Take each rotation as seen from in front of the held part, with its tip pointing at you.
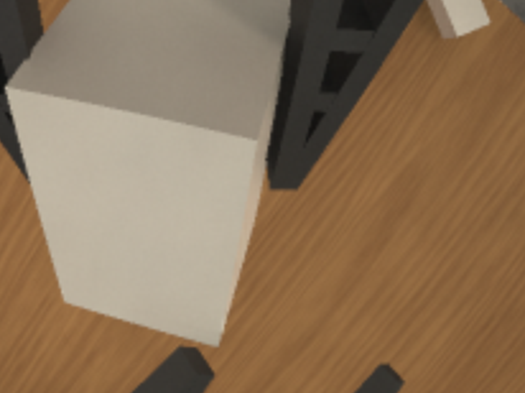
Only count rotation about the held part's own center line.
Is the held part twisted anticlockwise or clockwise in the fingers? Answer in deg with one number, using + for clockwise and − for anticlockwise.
-17
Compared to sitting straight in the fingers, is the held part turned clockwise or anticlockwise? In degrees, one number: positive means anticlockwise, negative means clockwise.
+17
